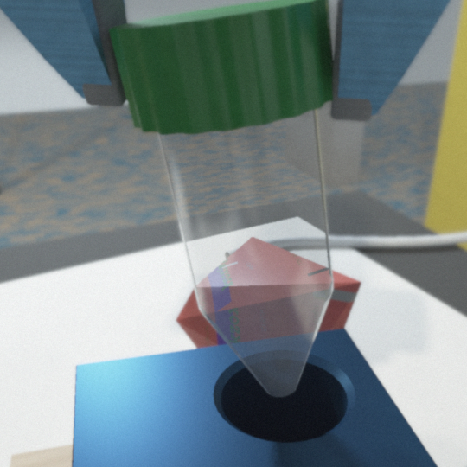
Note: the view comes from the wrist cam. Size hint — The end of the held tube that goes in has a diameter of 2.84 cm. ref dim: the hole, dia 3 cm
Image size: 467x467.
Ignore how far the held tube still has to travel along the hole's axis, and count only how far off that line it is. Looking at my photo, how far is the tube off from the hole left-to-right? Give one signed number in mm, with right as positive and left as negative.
-0.8 mm
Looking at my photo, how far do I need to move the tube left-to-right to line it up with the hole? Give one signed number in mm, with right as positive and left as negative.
+0.8 mm
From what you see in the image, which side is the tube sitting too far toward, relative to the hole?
The left
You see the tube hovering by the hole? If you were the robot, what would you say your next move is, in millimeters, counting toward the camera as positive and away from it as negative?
-1.5 mm
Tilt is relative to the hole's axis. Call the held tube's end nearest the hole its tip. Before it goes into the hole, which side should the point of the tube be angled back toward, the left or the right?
It should be angled back toward the left.
